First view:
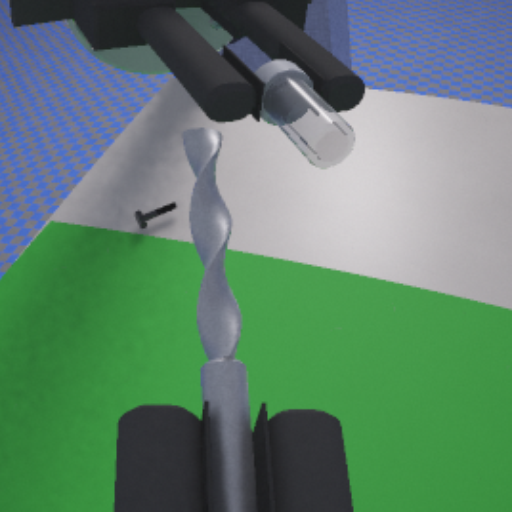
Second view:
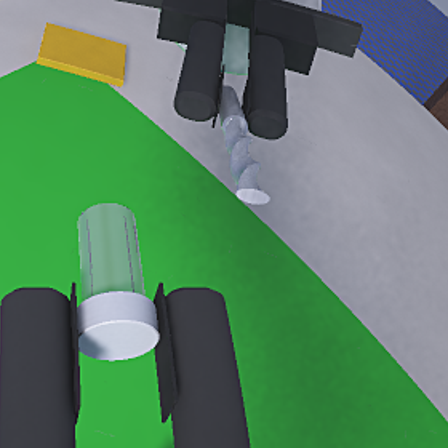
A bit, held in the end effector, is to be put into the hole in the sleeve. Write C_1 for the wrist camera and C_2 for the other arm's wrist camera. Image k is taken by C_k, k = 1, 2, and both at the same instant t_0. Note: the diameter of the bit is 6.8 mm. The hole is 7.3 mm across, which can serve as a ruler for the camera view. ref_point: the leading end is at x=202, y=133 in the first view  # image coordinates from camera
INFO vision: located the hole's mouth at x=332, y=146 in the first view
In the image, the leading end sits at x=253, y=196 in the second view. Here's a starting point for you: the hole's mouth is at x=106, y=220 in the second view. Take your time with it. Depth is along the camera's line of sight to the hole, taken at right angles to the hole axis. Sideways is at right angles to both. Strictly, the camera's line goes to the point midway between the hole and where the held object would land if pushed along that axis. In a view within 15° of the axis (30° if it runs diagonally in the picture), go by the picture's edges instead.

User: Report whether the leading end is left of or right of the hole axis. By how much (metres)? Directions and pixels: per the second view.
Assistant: 0.0283 m right
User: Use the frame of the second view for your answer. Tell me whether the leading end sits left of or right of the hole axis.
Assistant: Right
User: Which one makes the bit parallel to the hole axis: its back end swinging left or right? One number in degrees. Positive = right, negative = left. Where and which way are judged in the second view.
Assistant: -6
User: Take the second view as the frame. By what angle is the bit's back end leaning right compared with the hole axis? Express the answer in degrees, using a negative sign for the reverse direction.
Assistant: 6
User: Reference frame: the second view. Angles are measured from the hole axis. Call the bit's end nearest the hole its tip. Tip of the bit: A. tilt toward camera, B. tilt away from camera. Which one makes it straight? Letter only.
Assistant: B
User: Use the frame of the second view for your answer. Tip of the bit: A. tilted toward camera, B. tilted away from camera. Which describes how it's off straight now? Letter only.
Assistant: A
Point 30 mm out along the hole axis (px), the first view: x=417, y=242
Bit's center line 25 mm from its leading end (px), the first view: x=214, y=260
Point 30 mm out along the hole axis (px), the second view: x=94, y=117
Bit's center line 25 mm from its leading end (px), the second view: x=241, y=151
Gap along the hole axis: 0.0011 m
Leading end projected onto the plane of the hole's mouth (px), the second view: x=254, y=200
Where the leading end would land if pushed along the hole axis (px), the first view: x=199, y=130
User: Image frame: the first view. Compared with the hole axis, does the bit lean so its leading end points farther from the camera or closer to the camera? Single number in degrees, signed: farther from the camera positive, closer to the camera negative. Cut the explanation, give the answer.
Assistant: -8
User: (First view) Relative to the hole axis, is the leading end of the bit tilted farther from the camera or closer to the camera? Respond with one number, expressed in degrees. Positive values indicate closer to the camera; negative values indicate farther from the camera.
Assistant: 8
